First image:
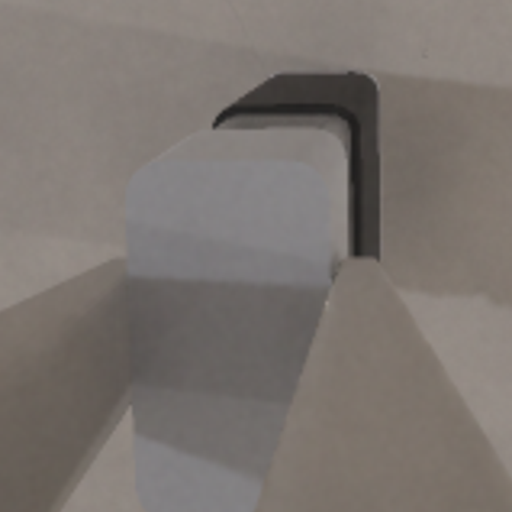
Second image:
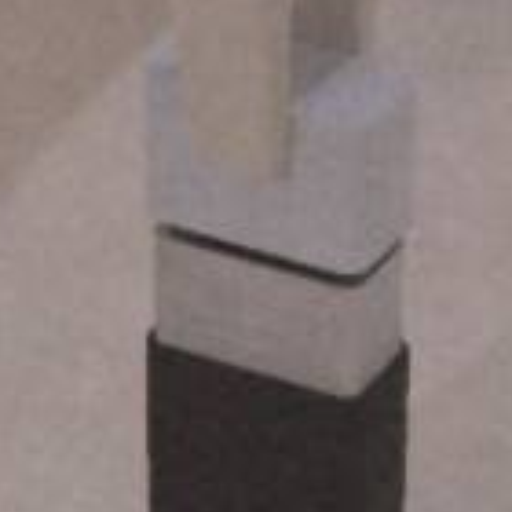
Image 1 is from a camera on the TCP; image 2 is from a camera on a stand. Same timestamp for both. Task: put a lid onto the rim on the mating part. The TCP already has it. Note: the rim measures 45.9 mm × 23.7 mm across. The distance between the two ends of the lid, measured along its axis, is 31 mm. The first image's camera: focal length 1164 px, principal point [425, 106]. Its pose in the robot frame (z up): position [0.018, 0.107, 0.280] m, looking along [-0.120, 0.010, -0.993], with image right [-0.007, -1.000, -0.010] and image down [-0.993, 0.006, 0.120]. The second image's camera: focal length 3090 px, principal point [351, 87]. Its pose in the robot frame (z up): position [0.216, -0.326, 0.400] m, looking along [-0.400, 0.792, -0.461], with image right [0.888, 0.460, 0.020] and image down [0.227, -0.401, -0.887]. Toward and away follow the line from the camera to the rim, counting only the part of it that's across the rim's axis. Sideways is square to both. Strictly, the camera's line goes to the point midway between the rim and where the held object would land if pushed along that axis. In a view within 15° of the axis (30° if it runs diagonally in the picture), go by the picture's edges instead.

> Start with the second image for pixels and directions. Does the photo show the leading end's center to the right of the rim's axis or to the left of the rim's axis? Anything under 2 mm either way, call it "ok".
ok
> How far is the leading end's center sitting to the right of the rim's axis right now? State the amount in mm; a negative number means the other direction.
0.0
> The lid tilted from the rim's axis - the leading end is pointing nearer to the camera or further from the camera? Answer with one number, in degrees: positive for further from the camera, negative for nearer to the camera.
0
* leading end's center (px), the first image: [265, 282]
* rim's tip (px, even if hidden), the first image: [269, 274]
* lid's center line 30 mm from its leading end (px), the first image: [232, 341]
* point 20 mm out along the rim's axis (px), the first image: [249, 311]
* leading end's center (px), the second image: [278, 216]
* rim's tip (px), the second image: [278, 235]
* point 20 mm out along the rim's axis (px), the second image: [279, 145]
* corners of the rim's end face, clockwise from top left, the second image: [146, 233], [206, 181], [410, 237], [355, 292]
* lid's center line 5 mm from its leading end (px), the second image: [279, 194]
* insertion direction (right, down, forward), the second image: [-0.02, 0.89, 0.46]
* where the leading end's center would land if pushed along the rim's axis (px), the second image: [278, 235]
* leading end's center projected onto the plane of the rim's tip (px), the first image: [268, 275]
